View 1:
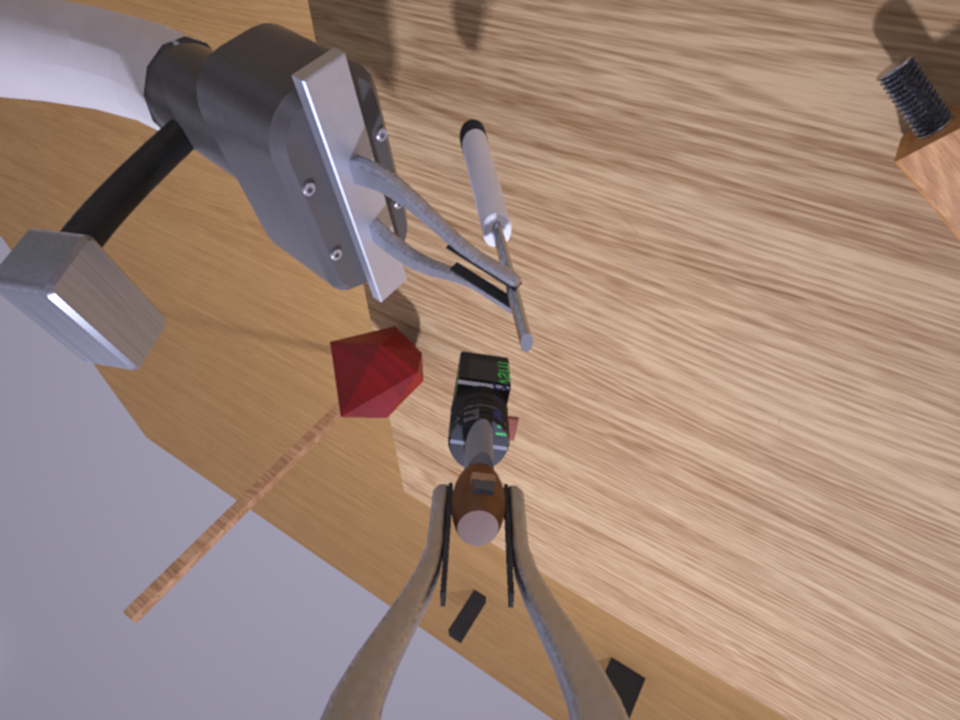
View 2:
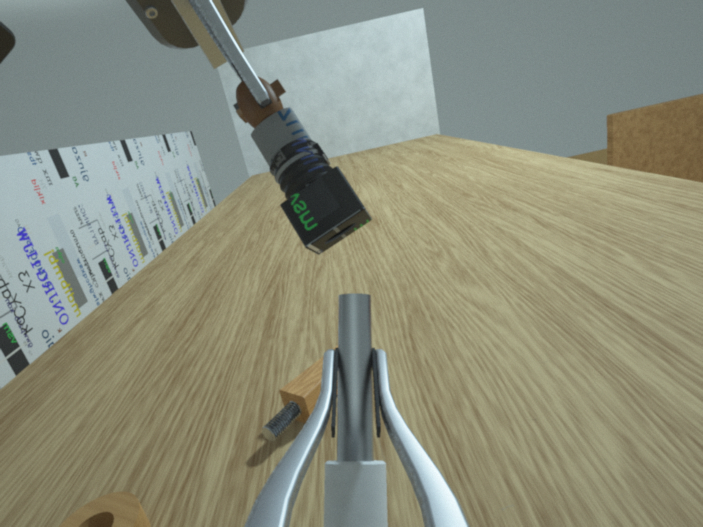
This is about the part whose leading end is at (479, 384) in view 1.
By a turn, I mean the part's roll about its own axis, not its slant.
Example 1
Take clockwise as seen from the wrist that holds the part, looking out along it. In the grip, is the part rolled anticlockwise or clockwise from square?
Clockwise
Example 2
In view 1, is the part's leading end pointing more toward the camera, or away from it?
Away
